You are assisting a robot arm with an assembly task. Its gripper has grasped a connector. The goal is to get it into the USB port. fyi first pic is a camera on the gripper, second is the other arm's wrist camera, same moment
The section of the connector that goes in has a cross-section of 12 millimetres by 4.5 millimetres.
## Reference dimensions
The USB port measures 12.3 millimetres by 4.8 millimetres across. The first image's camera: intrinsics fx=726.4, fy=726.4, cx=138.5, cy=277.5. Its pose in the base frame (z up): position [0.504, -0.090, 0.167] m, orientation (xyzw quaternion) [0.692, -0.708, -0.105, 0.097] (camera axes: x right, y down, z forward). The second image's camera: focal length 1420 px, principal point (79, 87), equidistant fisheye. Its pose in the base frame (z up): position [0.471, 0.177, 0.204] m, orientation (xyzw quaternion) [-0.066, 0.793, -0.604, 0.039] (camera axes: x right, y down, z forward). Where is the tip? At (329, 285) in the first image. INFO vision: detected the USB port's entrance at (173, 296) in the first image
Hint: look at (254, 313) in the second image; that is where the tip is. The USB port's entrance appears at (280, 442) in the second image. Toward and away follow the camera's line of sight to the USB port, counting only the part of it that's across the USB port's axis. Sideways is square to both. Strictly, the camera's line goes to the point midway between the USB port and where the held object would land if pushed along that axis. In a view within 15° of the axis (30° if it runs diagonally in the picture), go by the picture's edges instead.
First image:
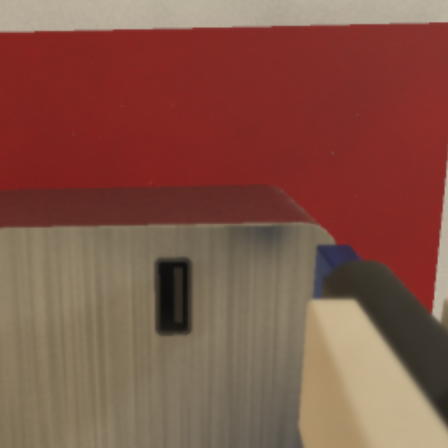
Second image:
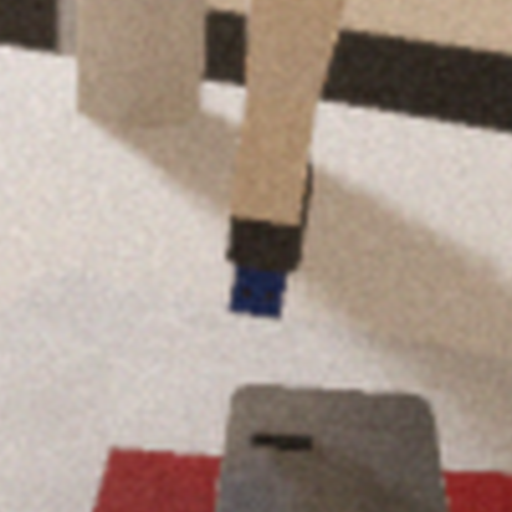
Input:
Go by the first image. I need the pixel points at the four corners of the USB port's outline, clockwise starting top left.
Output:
(158, 261), (187, 261), (187, 331), (159, 331)
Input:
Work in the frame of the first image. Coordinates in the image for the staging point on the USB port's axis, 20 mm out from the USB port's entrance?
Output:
(178, 340)
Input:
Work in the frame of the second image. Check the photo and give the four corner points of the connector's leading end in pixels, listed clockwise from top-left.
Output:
(228, 305), (281, 312), (280, 320), (227, 313)
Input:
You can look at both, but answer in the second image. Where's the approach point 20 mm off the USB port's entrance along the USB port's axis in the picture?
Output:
(287, 359)
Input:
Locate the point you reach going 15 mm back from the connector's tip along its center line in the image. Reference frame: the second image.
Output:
(264, 251)
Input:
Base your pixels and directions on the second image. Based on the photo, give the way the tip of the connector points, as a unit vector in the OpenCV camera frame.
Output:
[-0.10, 0.96, 0.27]
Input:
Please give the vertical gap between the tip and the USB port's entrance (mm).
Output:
21
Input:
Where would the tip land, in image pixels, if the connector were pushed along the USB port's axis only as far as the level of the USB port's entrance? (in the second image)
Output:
(248, 395)
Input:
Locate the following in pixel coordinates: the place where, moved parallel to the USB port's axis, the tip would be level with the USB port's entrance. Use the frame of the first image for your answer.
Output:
(298, 248)
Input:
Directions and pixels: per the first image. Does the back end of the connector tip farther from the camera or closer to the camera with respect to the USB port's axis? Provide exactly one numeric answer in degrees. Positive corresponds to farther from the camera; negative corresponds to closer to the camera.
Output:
5
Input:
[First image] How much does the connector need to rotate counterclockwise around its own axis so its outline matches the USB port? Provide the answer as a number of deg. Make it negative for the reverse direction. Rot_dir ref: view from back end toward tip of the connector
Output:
0
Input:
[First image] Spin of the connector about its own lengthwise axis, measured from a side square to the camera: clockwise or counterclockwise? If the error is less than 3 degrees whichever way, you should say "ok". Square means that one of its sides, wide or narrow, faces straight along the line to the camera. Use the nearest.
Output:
Clockwise
